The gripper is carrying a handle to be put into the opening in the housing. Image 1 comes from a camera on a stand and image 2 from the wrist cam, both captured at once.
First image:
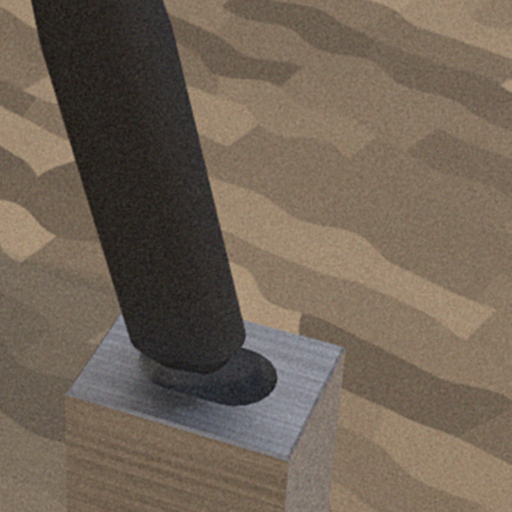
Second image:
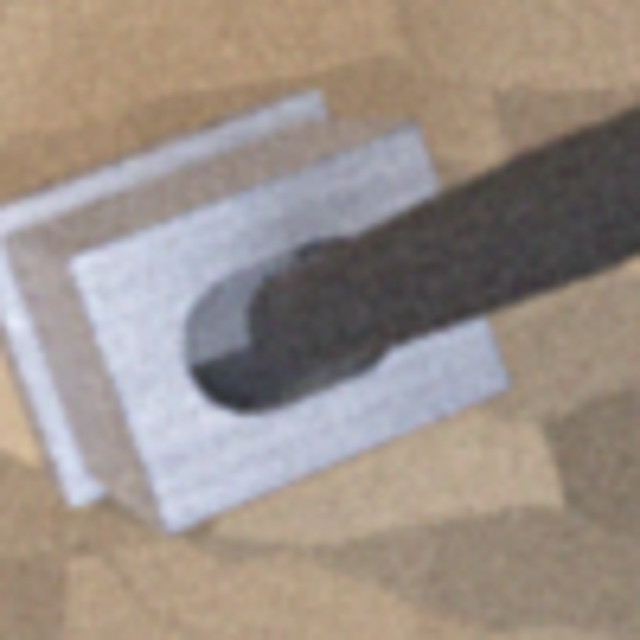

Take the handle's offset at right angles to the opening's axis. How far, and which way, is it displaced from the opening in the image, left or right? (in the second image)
1.7 mm right

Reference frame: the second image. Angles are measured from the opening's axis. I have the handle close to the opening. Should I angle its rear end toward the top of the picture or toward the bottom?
Bottom

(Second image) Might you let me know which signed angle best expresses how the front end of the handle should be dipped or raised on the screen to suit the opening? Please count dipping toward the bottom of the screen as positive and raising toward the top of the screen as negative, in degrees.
-12°

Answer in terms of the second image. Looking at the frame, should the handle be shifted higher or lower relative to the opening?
Lower

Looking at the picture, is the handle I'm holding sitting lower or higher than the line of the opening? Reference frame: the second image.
higher

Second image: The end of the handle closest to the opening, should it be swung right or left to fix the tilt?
It should be swung right.

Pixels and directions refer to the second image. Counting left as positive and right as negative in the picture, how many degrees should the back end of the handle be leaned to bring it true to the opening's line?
6°
